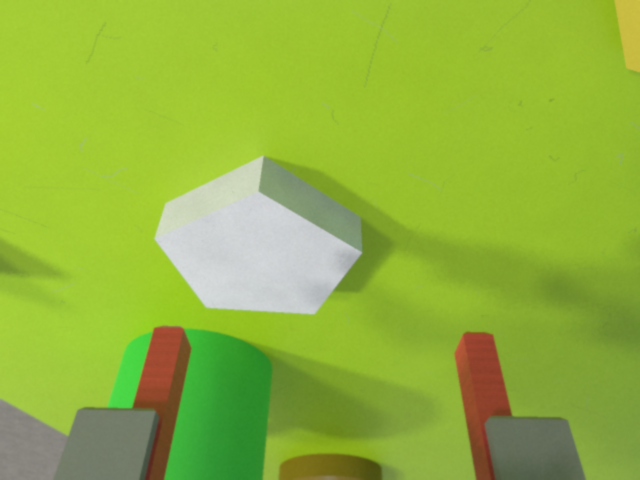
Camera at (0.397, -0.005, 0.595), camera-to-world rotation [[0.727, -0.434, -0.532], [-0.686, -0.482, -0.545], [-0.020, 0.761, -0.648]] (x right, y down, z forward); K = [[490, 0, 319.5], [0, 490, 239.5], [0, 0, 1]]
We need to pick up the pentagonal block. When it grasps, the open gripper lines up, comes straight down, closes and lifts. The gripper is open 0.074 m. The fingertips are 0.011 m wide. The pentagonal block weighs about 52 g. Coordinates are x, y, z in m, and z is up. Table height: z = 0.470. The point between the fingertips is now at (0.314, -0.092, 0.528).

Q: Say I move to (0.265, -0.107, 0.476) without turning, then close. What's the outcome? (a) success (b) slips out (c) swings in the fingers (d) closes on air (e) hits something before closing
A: a

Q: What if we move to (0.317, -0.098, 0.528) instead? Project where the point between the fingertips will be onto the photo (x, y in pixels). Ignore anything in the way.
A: (344, 341)

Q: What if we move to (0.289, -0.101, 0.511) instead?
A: (286, 327)

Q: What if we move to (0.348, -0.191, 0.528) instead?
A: (586, 410)

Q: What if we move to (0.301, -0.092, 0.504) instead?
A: (294, 283)

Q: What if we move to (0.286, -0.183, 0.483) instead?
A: (414, 344)

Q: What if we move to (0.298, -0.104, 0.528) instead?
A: (312, 368)

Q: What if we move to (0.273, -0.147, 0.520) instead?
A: (342, 404)
